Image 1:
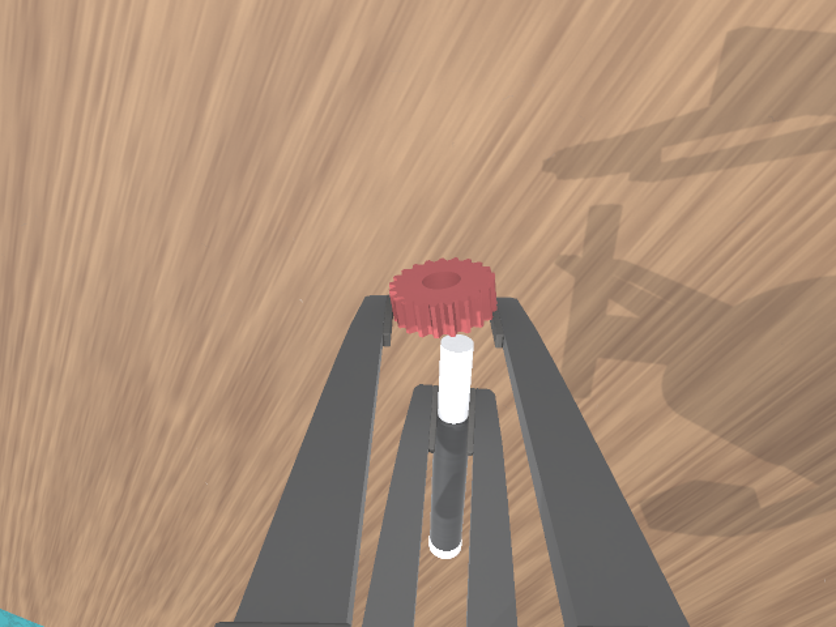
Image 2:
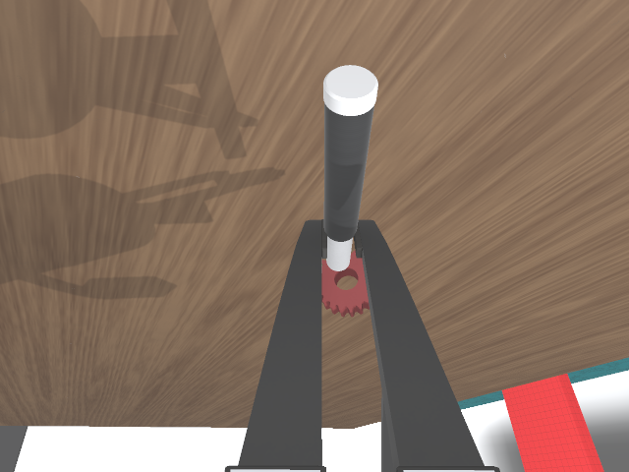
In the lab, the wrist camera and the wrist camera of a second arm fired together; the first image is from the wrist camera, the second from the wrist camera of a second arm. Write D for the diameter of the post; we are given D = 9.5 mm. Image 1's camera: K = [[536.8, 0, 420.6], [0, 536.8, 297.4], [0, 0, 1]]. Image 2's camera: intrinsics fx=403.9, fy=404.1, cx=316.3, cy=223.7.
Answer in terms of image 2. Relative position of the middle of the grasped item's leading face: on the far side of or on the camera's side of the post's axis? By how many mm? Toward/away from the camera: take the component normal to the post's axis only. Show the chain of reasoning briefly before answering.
Image 2: leading end at (346, 278), post at (338, 260)
Image 1: leading end at (445, 310), post at (457, 343)
Let g be the gap along the axis, d the offset away from image 2's camera, and s the offset to the right in image 2
s ≈ 4.1 mm
In image 2 it looks 7.4 mm out along the axis: 0.43 g - 0.9 d + 0.03 s = 7.4
In image 1 it looks 8.7 mm out along the axis: 0.83 g + 0.55 d - 0.06 s = 8.7
Solving: g = 12.3 mm, d = -2.2 mm
=> Camera's side, 2.2 mm
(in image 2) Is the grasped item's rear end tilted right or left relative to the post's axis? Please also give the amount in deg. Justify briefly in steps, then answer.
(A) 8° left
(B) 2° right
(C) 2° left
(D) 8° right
Leading end at (346, 278)
10 mm back along its center line: (348, 287)
If it were straight, that would be at (345, 287)
The difference has a component of 3.2 px right
At about 2.23 px/mm, that's 3.2 / 2.23 = 1.4 mm
Its rear end leans asin(1.4 / 10) = 8° that way, so its leading end points left
=> D
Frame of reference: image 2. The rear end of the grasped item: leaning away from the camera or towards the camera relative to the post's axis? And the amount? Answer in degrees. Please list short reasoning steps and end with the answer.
Leading end at (346, 278)
10 mm back along its center line: (348, 287)
If it were straight, that would be at (345, 287)
The difference has a component of 0.5 px away from the camera
At about 2.09 px/mm, that's 0.5 / 2.09 = 0.2 mm
Its rear end leans asin(0.2 / 10) = 1° that way, so its leading end points towards the camera
=> Away, 1°
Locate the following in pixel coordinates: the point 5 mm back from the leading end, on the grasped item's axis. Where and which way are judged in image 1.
(443, 293)
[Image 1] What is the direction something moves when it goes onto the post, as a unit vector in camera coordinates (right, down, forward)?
[-0.02, 0.87, 0.49]
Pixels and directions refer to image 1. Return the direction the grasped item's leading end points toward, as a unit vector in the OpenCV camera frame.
[0.13, 0.87, 0.47]
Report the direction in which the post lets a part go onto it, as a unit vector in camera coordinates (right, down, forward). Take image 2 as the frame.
[-0.01, -0.51, -0.86]
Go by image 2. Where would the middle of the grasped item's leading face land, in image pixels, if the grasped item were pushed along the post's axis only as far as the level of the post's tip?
(347, 266)
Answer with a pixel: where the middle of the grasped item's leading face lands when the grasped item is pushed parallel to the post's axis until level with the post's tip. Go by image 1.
(443, 347)
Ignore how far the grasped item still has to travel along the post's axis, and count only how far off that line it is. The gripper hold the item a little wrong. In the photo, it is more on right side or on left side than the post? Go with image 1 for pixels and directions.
Left side
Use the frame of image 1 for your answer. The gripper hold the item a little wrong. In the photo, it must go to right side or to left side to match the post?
Right side
